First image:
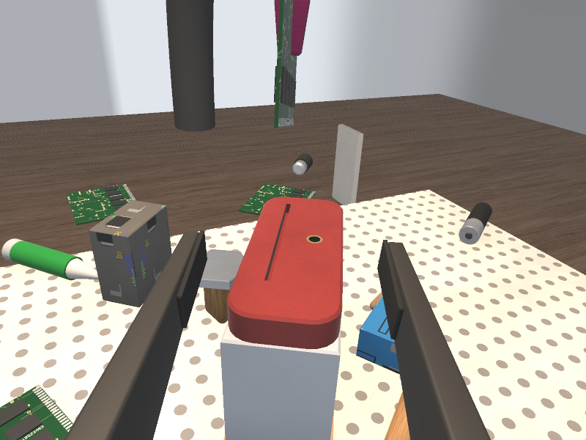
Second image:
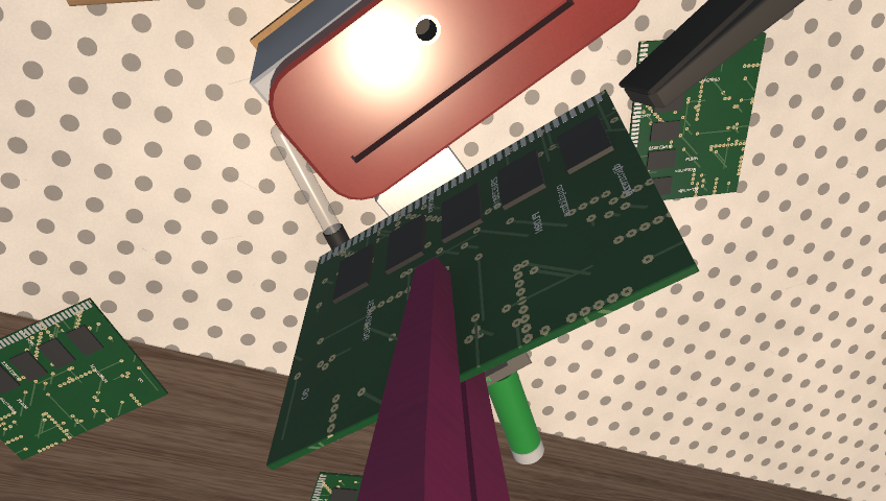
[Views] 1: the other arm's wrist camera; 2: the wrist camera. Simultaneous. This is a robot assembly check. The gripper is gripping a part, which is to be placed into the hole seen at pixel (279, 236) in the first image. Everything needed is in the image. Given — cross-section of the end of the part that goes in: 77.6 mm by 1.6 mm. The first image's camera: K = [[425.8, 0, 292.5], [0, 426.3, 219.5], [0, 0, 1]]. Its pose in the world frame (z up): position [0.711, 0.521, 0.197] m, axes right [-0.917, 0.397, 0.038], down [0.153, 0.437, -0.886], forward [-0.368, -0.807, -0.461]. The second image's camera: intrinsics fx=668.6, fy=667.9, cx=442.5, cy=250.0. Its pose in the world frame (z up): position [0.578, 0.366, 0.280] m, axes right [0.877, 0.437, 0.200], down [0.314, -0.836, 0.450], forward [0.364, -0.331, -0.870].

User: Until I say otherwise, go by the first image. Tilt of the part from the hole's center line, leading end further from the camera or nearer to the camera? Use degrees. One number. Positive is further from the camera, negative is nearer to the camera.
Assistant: -14.1

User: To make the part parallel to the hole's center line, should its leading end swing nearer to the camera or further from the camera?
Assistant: further

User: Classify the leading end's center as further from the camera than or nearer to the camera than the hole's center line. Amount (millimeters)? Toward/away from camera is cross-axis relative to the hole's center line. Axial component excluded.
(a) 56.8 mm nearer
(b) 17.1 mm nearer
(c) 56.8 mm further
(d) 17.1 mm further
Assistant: d

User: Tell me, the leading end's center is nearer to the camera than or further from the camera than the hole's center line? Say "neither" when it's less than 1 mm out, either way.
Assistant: further

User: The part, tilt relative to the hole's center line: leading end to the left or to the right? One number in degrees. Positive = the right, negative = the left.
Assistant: -1.2

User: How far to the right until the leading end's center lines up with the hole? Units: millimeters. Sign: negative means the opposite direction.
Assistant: -1.3

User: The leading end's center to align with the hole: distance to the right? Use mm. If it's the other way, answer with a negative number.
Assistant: -1.3

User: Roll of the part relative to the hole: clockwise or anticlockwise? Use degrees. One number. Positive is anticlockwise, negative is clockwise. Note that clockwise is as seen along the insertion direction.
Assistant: 0.9

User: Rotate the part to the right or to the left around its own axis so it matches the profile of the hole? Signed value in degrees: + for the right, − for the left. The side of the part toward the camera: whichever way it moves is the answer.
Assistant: -0.9

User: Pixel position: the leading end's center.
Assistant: (285, 126)

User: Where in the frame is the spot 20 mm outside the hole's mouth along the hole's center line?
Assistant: (280, 200)

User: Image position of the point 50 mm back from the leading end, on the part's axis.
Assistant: (290, 16)

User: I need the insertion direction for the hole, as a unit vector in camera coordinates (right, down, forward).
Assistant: [-0.04, 0.89, 0.46]

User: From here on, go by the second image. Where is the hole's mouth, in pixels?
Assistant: (460, 81)

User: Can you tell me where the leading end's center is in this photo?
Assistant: (452, 182)

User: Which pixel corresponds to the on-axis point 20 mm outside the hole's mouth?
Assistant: (477, 98)

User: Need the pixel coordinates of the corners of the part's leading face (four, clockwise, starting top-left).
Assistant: (324, 253), (597, 93), (601, 99), (329, 257)

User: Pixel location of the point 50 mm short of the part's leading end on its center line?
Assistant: (456, 330)

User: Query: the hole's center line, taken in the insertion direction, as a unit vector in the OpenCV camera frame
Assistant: [-0.20, -0.45, 0.87]

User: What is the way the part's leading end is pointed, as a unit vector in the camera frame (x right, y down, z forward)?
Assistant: [0.00, -0.58, 0.81]

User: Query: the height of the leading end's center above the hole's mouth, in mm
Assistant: 52.6 mm

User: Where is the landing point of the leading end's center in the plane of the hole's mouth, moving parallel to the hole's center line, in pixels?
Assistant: (414, 118)

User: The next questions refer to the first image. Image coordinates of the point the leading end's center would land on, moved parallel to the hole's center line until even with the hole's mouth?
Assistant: (282, 220)

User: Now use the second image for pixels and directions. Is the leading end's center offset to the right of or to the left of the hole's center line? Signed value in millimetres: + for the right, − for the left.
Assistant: -13.8

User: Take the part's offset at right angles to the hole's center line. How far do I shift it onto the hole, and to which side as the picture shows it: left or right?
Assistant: 13.8 mm to the right
